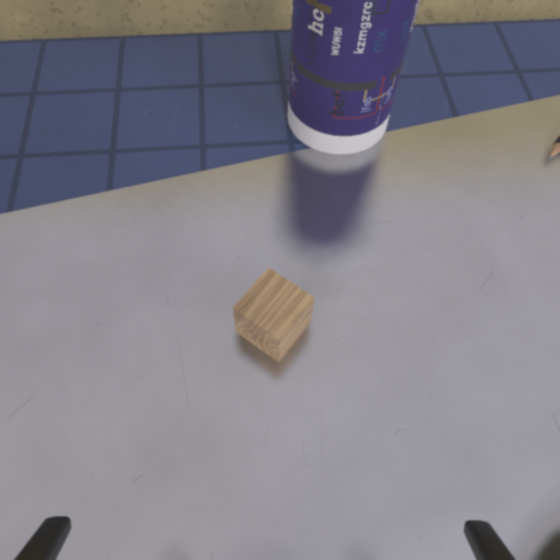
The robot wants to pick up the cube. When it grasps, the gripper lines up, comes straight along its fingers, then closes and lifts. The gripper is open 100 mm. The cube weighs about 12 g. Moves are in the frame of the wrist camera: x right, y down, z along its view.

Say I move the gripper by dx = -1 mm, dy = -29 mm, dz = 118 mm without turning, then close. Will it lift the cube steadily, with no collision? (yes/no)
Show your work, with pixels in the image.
Open fingertips: (167, 348) and (376, 351)
Their height above the table: 8 mm
Way in: clear.
The fingers overlap it by 7 mm from their tips.
They meet a corner or a slope.
That's too steep for friction to hold.
Answer: no
